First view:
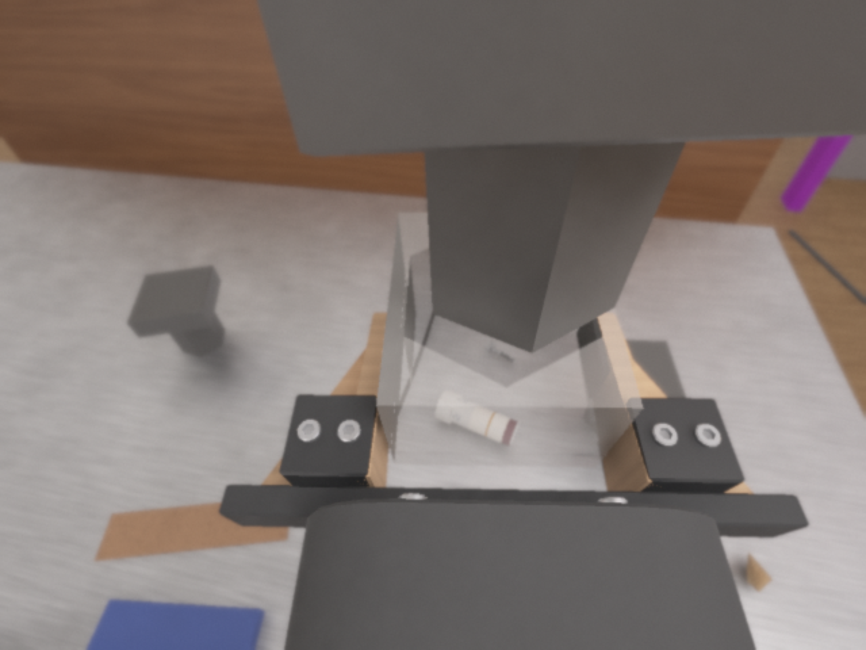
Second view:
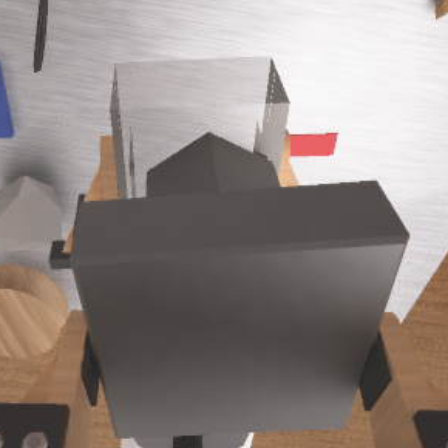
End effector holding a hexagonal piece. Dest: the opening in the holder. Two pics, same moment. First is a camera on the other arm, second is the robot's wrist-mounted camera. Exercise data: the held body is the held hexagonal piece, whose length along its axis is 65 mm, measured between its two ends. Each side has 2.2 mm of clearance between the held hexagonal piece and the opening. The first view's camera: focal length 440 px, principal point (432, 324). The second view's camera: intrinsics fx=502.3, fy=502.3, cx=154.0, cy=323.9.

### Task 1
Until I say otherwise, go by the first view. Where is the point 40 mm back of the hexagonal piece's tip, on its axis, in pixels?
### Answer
(547, 77)
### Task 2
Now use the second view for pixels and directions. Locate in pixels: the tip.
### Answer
(209, 196)
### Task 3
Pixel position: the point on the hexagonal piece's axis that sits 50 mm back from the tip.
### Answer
(225, 311)
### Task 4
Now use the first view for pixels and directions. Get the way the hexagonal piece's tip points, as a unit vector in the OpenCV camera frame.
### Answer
[0.03, 0.64, 0.77]
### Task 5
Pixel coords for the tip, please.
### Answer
(515, 277)
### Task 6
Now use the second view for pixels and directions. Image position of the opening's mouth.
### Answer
(197, 193)
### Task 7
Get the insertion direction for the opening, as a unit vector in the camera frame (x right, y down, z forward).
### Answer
[0.00, -0.75, 0.67]
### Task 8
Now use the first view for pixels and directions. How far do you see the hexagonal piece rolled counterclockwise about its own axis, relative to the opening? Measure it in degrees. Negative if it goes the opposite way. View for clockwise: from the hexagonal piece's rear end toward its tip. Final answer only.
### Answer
3
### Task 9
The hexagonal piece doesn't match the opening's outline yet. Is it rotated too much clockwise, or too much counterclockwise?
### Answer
It's rotated too much counterclockwise.
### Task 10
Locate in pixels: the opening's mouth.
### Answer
(498, 292)
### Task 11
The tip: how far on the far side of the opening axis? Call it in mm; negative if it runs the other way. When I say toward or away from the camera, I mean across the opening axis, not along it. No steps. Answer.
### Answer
1.8
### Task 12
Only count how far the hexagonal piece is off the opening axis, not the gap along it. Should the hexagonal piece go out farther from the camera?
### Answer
No
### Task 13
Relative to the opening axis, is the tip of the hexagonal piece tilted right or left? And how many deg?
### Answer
Right, 1°
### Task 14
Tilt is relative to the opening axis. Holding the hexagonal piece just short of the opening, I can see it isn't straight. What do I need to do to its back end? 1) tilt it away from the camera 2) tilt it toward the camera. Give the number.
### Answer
2
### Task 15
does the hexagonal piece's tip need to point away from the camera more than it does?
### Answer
yes
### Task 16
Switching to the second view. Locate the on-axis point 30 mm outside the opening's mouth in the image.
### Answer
(203, 257)
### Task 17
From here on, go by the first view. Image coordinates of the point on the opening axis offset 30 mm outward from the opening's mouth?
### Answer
(514, 173)
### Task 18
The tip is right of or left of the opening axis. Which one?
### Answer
Right
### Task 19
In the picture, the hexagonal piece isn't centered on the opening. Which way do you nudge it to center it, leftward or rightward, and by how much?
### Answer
Leftward, 3.1 mm
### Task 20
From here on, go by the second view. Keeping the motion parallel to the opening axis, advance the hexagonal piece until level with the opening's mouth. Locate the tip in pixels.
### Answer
(208, 190)
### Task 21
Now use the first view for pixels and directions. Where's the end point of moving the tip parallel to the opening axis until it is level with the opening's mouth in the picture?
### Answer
(513, 288)
